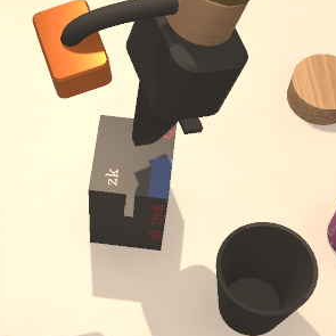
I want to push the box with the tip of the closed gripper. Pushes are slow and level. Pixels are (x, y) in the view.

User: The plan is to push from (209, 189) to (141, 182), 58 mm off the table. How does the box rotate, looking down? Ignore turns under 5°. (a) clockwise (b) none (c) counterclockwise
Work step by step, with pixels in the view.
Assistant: In the view, it goes mostly left.
The center of mass is at (131, 185). Projected to the push's height, it's at (131, 180).
The push's line passes through the center of mass.
Pushing left, through the center of mass, slides it with almost no turn.
Answer: b
